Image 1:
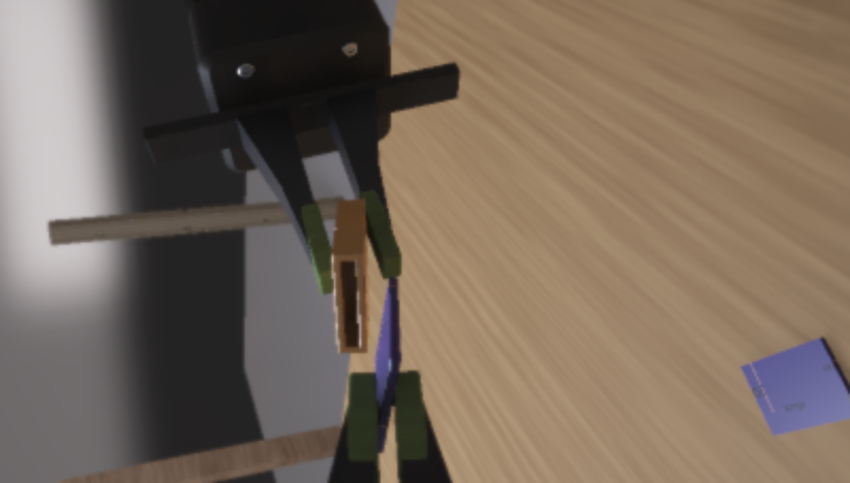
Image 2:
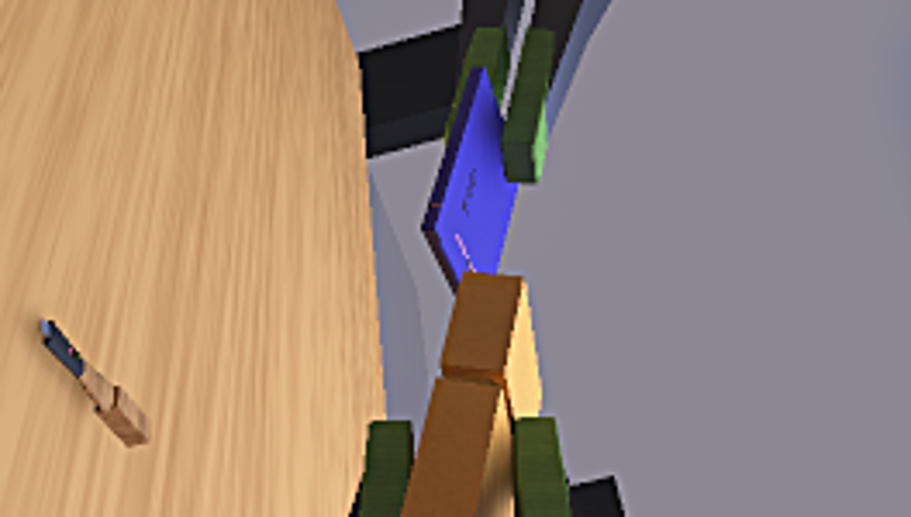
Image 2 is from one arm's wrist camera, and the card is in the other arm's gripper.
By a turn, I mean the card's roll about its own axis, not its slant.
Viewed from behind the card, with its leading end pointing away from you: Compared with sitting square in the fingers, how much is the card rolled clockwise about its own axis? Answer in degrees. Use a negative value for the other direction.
+10.2
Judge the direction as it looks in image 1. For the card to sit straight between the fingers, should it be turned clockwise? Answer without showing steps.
no
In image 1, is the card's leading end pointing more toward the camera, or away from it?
away
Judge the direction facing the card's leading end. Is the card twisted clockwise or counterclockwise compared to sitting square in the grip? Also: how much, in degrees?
counterclockwise, 10.2°
